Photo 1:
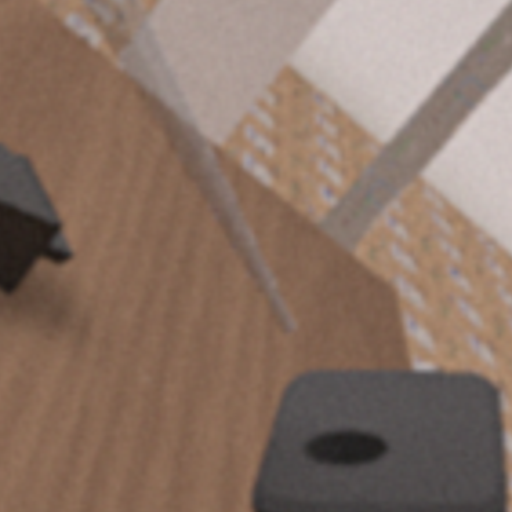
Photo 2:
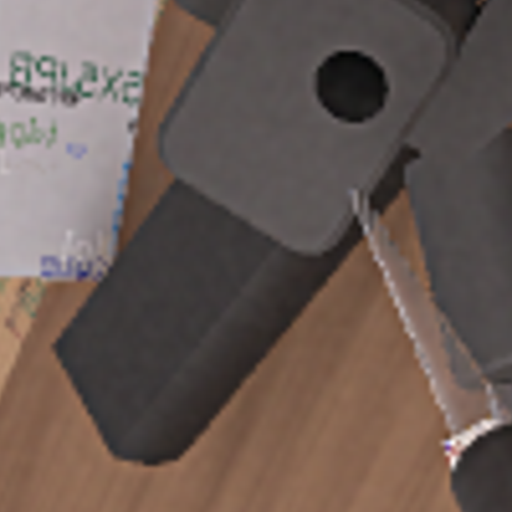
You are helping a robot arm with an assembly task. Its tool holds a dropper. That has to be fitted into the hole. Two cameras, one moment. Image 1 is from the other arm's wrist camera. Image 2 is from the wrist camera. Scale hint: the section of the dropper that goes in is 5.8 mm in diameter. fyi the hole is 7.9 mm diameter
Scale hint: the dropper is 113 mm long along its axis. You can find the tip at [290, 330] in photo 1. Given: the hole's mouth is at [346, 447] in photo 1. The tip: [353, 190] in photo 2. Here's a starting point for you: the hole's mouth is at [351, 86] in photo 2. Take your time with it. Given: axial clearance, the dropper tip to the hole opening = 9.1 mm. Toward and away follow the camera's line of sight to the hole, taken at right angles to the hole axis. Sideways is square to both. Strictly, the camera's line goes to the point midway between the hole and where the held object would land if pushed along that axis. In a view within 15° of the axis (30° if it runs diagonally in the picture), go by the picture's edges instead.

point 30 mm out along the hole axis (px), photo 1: [340, 114]
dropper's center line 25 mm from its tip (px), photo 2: [419, 312]
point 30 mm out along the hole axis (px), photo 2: [297, 186]
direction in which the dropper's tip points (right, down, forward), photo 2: [-0.38, -0.59, 0.71]
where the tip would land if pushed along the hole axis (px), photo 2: [367, 160]
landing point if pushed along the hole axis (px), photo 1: [293, 419]

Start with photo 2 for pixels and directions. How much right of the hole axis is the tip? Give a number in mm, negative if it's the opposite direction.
5.0

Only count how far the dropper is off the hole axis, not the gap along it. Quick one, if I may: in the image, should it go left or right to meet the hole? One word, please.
left

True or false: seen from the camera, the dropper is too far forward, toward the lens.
False

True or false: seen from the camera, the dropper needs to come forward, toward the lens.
True

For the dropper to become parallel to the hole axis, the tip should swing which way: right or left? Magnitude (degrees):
24° right
